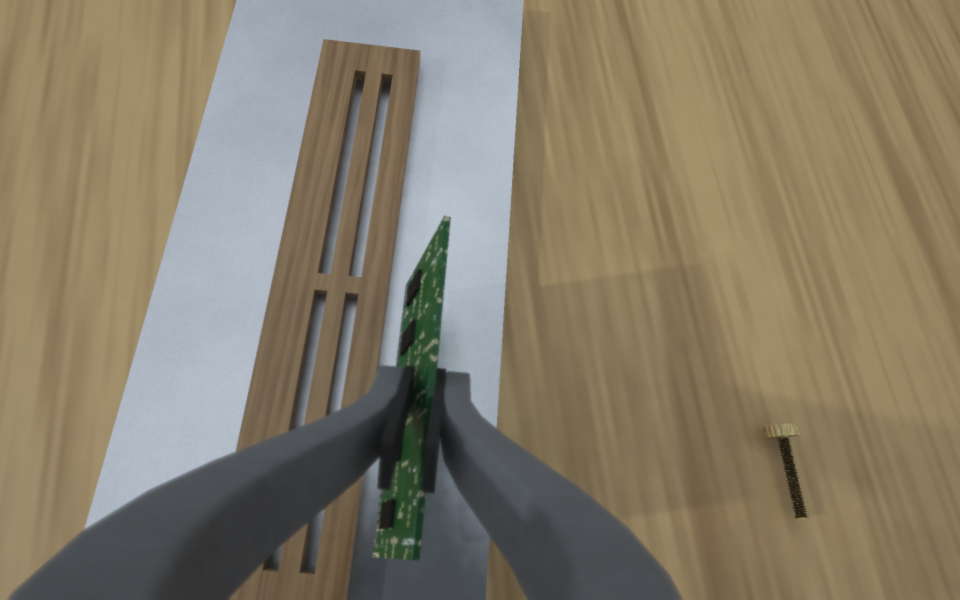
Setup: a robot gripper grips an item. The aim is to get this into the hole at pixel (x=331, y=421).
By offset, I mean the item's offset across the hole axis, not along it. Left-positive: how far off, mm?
-16.9 mm

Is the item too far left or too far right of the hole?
right

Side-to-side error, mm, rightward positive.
16.9 mm

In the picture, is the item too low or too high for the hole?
It's too high in the picture.

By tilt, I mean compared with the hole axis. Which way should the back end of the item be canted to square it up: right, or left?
It should be canted left.

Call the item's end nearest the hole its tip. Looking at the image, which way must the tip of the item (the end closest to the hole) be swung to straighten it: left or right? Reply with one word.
right

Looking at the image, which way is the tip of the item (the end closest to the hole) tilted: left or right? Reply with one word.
left

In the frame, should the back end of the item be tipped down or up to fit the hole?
down
